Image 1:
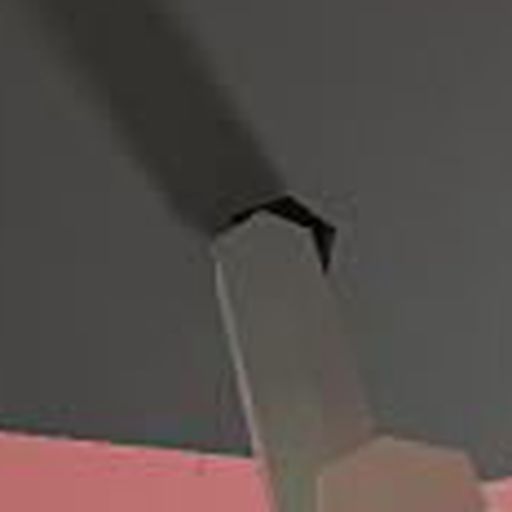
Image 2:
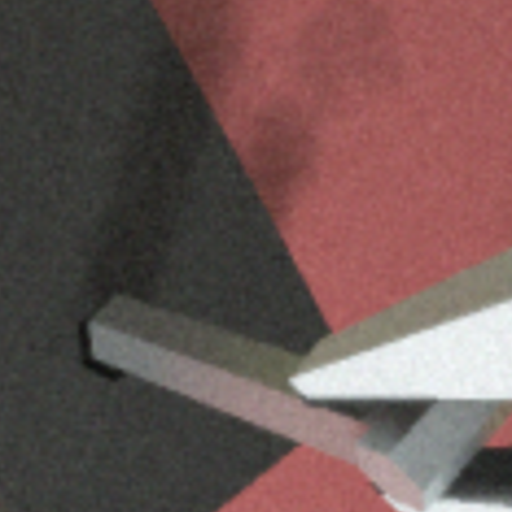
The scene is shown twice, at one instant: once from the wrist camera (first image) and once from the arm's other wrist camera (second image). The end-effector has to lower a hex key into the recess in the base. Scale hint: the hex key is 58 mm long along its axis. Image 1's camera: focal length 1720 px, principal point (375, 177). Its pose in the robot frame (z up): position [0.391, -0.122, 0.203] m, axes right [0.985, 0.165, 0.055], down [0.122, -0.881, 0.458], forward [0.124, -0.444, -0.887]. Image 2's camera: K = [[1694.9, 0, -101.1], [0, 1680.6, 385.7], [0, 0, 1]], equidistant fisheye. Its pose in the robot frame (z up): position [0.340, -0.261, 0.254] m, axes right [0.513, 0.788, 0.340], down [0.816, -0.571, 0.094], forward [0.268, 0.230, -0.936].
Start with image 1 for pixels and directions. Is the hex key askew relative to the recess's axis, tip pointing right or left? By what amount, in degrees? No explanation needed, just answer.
left, 8°
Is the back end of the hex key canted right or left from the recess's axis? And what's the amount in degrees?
right, 8°
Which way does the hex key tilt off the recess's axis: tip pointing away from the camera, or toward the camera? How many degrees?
toward, 2°
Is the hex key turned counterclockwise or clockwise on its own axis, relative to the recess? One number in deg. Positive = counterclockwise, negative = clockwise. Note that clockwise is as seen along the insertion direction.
10
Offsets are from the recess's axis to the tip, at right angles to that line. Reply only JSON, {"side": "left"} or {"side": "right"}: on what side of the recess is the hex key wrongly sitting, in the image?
{"side": "left"}
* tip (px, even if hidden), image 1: (262, 255)
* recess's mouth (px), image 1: (280, 248)
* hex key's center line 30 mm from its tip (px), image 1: (325, 485)
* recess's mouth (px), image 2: (112, 341)
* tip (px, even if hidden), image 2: (117, 329)
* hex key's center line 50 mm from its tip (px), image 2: (394, 433)
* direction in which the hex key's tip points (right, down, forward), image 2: [-0.41, -0.22, 0.89]
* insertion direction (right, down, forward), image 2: [-0.34, -0.09, 0.94]
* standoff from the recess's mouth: 2.2 mm
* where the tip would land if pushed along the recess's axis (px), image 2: (109, 328)
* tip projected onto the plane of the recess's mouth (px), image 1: (262, 241)
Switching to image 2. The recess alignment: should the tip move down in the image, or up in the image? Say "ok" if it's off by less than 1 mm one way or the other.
down
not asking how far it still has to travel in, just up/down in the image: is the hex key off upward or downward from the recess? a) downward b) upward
b
